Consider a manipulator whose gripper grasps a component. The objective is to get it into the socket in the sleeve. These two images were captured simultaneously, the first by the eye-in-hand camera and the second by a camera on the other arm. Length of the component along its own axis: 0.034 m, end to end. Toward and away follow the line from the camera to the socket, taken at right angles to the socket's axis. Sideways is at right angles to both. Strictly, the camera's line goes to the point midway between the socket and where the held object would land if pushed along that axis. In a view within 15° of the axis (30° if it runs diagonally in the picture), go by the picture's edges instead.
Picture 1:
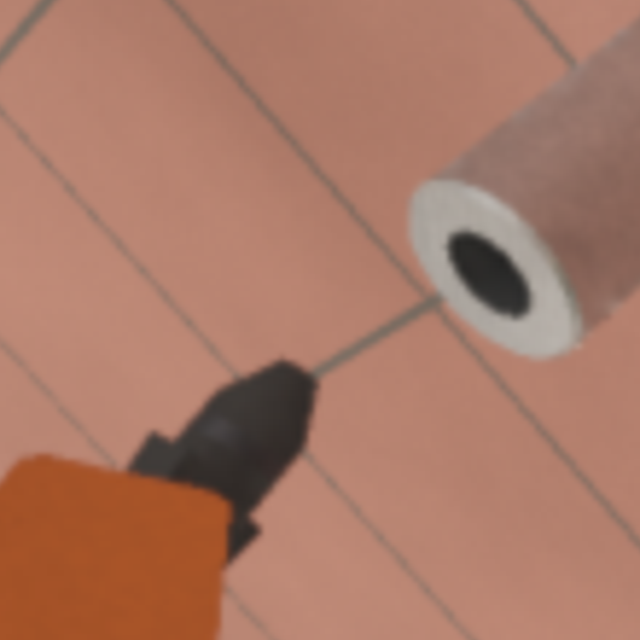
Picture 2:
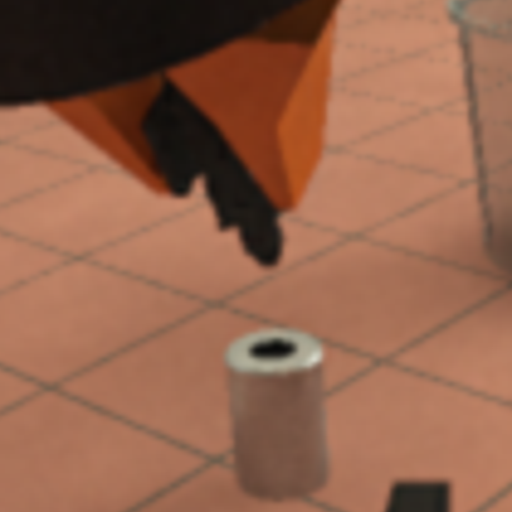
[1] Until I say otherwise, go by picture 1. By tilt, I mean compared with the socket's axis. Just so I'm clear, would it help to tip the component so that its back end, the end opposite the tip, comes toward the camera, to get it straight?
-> Yes

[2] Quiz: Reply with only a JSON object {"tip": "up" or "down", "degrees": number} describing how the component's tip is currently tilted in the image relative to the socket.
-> {"tip": "up", "degrees": 12}

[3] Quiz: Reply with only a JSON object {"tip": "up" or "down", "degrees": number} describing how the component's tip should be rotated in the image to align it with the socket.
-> {"tip": "down", "degrees": 12}

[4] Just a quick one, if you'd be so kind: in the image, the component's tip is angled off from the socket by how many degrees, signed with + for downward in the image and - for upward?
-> -12°

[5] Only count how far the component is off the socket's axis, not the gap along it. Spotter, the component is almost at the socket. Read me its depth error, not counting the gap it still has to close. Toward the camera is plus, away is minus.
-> -1.5 mm

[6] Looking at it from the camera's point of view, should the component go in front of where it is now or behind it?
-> front

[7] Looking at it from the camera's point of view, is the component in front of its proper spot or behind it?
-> behind

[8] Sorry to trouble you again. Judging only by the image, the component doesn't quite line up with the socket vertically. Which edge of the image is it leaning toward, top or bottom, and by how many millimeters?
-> Top, 2.7 mm

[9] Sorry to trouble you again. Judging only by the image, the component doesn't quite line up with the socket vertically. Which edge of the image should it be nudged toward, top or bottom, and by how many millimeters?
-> Bottom, 2.7 mm
